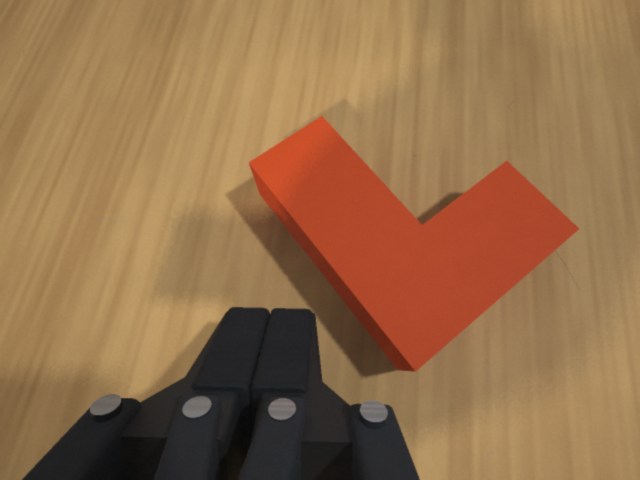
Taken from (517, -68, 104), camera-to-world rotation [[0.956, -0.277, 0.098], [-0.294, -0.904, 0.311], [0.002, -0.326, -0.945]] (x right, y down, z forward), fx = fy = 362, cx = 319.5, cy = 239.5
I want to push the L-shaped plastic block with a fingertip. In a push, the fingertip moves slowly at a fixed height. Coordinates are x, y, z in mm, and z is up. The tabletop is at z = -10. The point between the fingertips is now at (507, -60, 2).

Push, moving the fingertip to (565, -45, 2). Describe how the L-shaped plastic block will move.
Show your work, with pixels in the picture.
The push goes from (271, 346) to (449, 236).
In the picture, it goes mostly right.
The center of mass is at (398, 240).
The push's line passes below the center of mass.
Pushing right, below the center of mass, turns it counterclockwise.
Answer: It slides, and turns counterclockwise by about 45° (seen from above).

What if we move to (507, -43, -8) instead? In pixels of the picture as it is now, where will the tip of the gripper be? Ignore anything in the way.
(261, 291)

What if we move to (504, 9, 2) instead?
(210, 139)

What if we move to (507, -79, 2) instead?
(291, 421)

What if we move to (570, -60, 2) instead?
(487, 278)

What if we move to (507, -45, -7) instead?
(263, 300)
